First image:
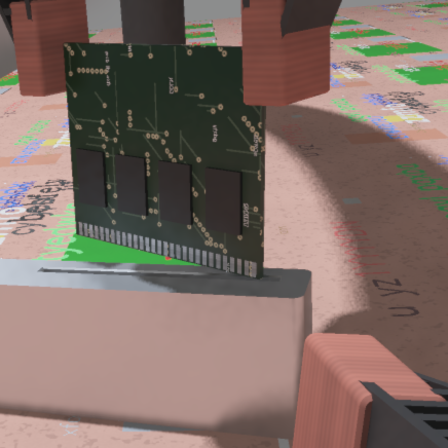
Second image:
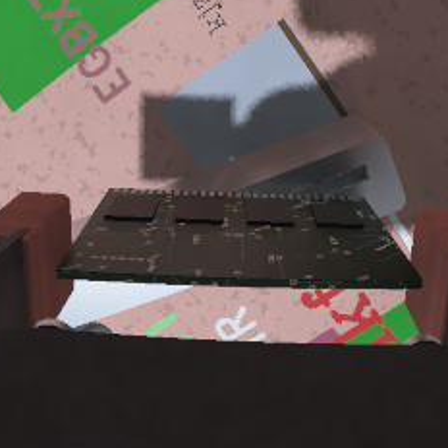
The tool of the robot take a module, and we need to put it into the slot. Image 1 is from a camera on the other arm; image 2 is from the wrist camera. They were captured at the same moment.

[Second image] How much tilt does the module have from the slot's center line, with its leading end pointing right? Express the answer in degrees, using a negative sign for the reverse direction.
-2
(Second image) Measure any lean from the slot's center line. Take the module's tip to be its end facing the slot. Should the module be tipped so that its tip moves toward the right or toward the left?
Its tip should move toward the right.
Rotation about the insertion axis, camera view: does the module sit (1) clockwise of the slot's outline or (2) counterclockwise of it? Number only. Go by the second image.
1
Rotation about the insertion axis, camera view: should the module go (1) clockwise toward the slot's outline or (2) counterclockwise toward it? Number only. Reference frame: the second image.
2
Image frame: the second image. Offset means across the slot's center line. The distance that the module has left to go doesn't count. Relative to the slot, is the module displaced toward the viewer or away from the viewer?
Toward the viewer
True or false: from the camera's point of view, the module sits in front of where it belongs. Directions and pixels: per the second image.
True
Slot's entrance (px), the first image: (153,273)
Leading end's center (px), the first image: (161,254)
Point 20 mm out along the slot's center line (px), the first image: (148,194)
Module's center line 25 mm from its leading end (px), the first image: (158,156)
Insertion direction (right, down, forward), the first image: [0.09, 0.94, 0.34]
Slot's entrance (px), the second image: (246,217)
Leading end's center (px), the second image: (237,195)
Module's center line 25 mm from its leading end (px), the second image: (238,230)
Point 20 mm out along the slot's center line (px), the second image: (246,246)
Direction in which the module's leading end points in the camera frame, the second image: [-0.05, -0.23, 0.97]
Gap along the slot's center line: 3 mm
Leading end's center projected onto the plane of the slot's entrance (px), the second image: (237,192)
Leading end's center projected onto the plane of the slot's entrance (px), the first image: (161,264)
